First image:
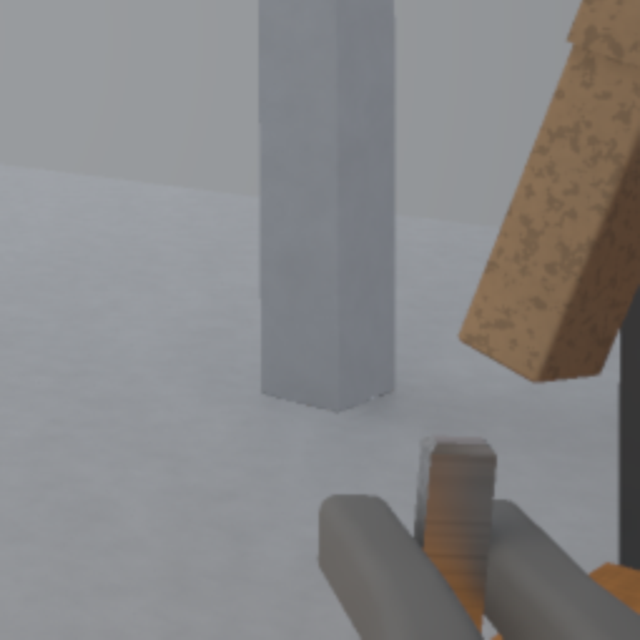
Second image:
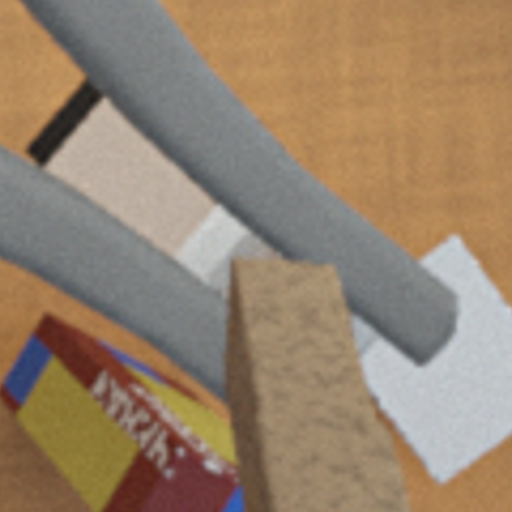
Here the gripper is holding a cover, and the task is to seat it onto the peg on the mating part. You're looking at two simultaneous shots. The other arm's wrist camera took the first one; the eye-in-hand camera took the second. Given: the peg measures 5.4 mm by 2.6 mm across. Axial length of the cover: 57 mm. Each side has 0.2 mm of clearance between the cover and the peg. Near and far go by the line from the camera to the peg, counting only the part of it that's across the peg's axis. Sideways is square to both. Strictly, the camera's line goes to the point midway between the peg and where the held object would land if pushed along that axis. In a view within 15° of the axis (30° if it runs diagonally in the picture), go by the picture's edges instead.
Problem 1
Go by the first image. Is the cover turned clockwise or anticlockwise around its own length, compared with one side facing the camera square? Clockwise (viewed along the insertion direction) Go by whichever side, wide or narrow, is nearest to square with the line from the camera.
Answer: clockwise

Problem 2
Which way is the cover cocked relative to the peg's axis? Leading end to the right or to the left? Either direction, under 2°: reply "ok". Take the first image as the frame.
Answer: left

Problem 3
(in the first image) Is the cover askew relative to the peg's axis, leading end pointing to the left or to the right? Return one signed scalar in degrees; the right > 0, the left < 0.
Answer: -15

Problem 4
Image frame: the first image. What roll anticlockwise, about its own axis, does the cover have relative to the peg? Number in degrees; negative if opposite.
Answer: 38

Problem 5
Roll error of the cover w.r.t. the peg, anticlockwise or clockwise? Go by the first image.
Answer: anticlockwise

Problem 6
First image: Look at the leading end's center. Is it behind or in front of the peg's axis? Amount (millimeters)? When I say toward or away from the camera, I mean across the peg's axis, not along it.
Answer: in front, 8.4 mm

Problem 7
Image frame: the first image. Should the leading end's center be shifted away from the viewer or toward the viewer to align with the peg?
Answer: away
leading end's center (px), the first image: (527, 358)
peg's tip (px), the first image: (459, 440)
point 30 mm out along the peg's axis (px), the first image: (487, 97)
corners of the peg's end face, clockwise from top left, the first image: (431, 435), (481, 437), (487, 444), (436, 443)
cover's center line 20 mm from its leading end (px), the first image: (626, 116)
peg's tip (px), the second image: (345, 354)
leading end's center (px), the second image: (279, 323)
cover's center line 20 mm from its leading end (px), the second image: (308, 463)
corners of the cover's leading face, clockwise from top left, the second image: (230, 254), (336, 263), (327, 391), (222, 380)
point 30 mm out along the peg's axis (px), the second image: (497, 482)
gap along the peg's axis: 11.7 mm
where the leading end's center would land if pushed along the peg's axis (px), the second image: (234, 283)
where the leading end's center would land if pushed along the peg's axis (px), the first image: (515, 498)
